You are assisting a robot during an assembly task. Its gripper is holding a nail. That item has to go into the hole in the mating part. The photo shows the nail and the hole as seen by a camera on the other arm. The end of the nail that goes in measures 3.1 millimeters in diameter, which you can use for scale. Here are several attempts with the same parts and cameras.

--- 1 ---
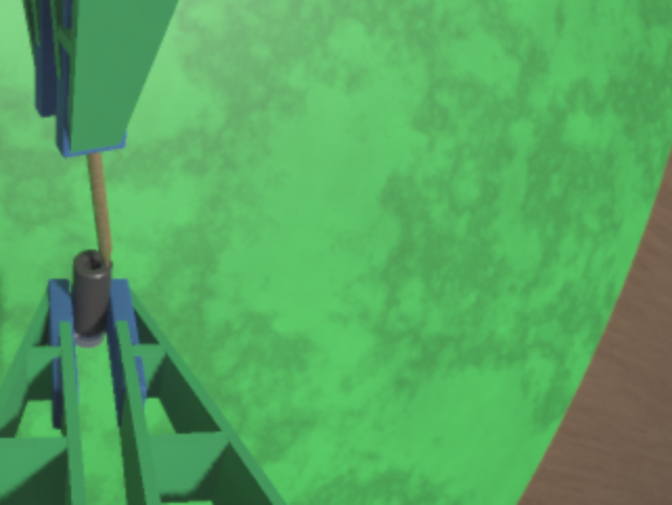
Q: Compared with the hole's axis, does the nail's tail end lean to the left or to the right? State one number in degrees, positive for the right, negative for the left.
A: -10

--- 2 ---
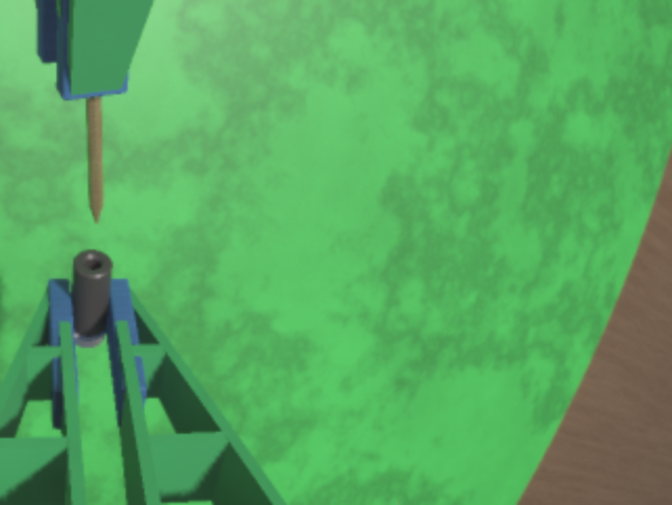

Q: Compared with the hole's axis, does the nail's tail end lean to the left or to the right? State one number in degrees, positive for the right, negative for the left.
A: -5
